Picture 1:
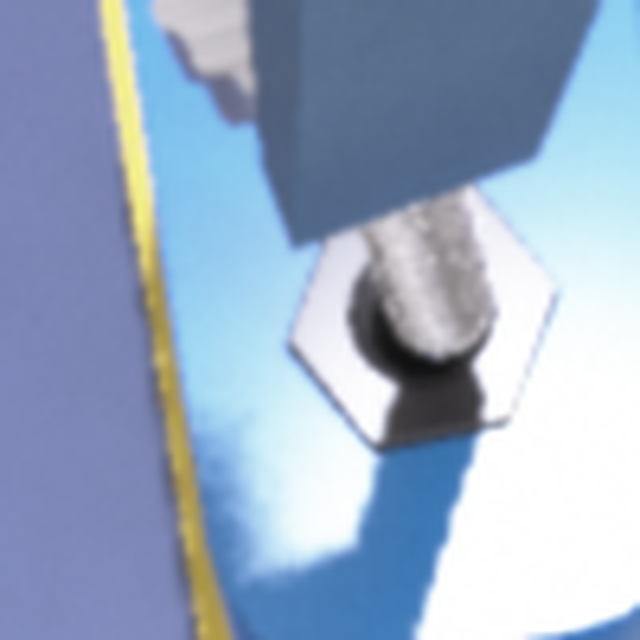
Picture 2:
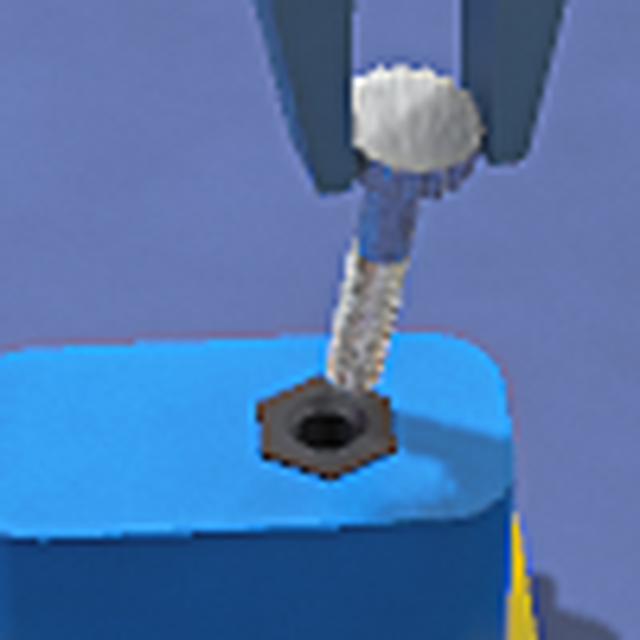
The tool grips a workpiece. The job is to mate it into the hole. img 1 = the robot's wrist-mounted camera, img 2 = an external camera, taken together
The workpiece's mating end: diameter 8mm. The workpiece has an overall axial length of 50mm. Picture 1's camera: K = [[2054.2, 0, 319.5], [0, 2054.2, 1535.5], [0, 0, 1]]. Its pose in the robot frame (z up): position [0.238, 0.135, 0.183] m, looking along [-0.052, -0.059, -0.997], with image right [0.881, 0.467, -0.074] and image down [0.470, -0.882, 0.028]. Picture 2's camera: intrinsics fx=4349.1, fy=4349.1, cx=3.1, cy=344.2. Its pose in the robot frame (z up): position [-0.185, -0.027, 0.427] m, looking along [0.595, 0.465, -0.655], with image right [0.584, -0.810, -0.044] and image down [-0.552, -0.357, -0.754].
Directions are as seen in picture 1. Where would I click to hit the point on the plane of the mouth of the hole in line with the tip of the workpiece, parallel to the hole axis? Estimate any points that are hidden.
(445, 357)
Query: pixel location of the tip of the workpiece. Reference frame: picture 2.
(352, 372)
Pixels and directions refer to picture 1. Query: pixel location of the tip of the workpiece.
(443, 298)
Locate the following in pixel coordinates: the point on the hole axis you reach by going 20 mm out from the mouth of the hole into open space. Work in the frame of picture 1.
(415, 143)
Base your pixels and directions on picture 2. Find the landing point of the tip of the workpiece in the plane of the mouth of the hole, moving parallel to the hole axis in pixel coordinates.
(352, 415)
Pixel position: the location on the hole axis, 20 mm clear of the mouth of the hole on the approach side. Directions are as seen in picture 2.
(326, 312)
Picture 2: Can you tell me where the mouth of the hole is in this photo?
(326, 422)
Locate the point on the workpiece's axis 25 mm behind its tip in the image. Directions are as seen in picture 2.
(380, 250)
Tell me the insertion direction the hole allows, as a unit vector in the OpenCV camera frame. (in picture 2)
[0.04, 0.75, 0.66]
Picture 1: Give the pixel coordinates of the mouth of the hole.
(422, 312)
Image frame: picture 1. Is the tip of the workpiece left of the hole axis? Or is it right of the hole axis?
right
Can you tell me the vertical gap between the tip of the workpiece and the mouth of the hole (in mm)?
7.9 mm
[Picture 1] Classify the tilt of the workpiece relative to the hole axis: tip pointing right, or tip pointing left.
right
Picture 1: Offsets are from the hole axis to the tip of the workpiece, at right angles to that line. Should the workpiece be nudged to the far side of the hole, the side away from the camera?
Yes
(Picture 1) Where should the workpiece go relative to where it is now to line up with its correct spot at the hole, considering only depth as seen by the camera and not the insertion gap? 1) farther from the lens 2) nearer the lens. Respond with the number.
1
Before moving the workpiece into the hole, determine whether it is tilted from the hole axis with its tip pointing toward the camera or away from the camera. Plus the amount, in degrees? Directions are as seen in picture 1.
away, 8°
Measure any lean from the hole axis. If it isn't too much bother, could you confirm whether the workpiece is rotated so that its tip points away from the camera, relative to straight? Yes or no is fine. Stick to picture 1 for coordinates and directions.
Yes
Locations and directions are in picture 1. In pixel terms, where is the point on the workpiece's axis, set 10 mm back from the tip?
(424, 238)
